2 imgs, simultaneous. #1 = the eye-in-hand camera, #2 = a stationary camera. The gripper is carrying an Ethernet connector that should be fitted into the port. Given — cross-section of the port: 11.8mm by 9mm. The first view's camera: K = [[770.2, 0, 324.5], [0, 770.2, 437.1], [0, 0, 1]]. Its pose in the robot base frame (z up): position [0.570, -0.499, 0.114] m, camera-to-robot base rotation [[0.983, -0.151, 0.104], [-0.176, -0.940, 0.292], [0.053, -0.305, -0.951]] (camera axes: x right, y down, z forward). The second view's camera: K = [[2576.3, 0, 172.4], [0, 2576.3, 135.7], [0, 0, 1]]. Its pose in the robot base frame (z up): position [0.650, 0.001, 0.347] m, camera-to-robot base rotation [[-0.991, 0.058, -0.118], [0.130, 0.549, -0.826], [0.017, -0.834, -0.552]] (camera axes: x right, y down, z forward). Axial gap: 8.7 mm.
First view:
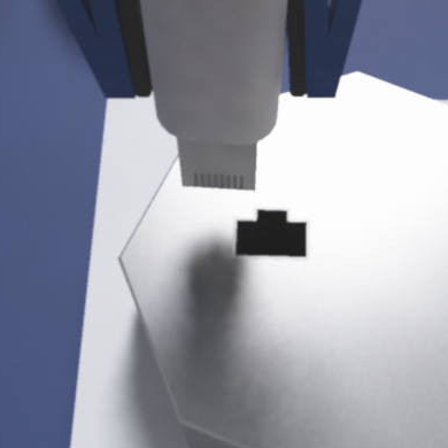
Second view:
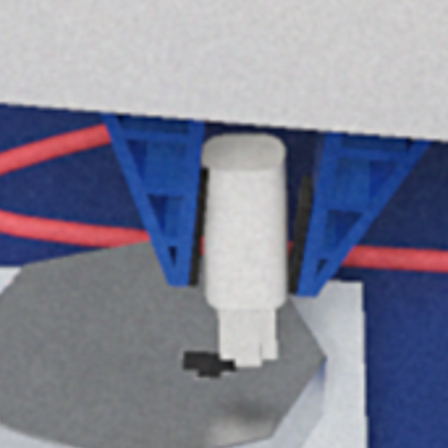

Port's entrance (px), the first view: [271, 238]
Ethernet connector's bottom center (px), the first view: [220, 172]
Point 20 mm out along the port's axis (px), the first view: [269, 161]
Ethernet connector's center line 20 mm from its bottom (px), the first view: [217, 78]
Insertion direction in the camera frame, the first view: [-0.05, 0.30, 0.95]
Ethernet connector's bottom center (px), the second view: [248, 349]
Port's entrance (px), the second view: [210, 361]
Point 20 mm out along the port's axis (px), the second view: [212, 287]
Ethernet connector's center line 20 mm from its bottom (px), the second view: [246, 273]
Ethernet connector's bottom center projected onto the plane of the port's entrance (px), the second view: [247, 381]
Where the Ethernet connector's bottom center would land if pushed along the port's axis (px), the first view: [223, 204]

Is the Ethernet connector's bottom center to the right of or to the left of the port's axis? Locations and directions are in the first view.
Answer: Left

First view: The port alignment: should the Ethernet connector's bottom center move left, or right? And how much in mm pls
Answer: Right, 7.6 mm

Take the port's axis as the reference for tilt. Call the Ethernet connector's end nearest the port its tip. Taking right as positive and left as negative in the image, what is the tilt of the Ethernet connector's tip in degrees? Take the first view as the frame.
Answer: -3.2°

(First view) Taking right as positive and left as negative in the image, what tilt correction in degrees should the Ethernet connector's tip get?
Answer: 3.2°

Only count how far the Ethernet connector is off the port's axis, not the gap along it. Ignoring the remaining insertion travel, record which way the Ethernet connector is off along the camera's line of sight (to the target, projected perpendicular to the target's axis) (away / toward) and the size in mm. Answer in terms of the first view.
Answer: Away, 7.0 mm

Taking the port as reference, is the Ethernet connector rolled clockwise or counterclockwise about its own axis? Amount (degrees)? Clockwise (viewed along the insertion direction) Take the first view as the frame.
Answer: 0.0 deg
